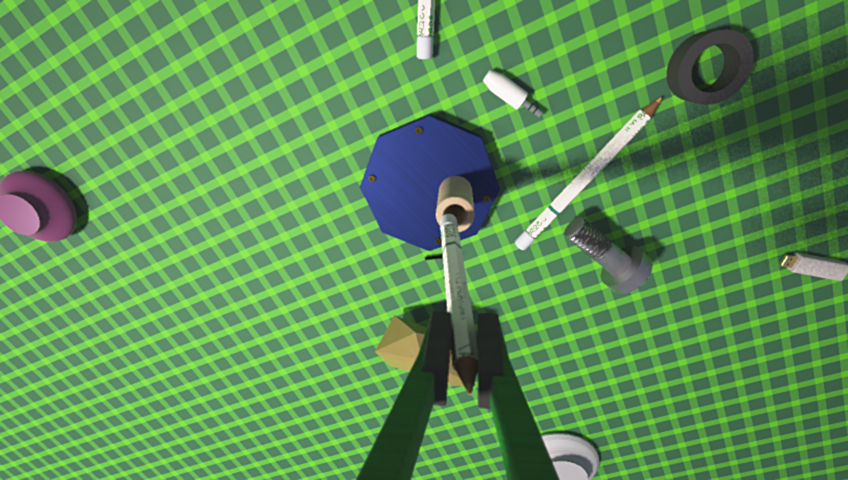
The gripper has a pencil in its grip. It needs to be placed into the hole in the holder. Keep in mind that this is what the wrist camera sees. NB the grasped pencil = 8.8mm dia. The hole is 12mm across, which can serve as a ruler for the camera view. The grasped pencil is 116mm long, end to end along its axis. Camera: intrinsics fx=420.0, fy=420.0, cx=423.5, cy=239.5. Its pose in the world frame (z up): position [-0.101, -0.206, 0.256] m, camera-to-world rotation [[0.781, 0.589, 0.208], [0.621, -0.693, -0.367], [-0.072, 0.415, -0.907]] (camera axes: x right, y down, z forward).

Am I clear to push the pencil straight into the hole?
No. Tilt the pencil's back end 4 degrees to the left and 3 degrees nearer to the camera, pivoting on its leading end. Shift the pencil 3.4 mm to the right and 2.7 mm nearer to the camera. Then slide it straight in.
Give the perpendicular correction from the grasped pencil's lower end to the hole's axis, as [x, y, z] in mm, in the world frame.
[1.0, 4.3, 0.0]
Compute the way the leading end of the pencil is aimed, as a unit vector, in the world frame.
[-0.09, -0.01, -1.00]
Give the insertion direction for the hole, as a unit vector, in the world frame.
[0.00, 0.00, -1.00]
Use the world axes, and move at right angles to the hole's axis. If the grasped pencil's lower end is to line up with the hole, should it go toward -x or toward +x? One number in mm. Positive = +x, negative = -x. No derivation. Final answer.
+1.0
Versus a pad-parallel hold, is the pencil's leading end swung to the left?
yes
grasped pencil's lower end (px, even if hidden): [448, 220]
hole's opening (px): [455, 215]
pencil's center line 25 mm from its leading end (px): [451, 243]
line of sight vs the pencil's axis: 25 degrees
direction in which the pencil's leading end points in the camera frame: [0.00, -0.46, 0.89]
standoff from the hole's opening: 1.4 mm
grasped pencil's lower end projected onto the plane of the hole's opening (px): [448, 219]
